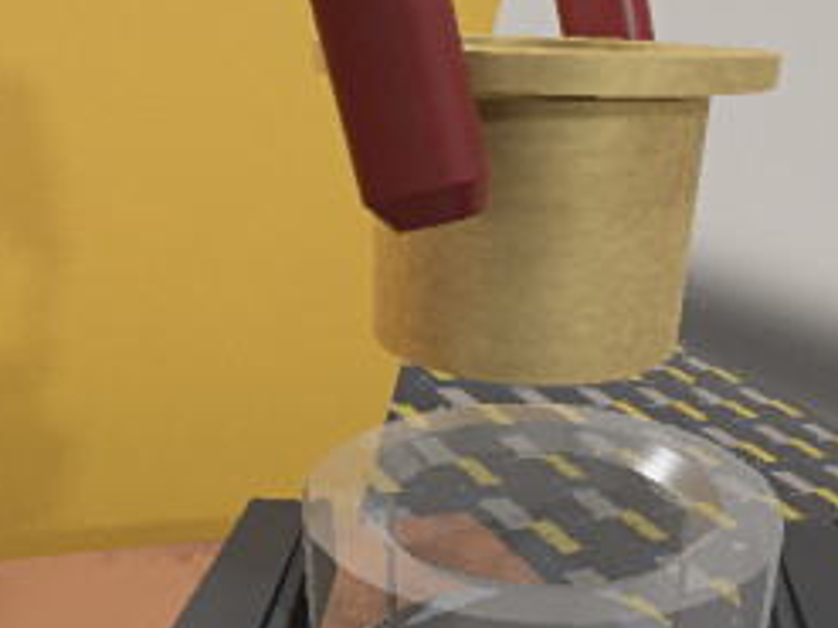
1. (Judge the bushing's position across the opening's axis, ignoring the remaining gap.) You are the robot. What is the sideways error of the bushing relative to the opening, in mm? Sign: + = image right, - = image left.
-1.6 mm
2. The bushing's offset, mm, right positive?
-1.6 mm
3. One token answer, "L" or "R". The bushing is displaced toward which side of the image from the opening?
L
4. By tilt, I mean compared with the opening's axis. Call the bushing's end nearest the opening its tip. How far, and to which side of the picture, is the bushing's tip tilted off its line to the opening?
2° to the left
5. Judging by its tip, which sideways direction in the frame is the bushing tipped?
Left
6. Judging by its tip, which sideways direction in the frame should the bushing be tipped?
Right
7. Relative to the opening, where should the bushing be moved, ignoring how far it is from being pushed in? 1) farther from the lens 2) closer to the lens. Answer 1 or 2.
2
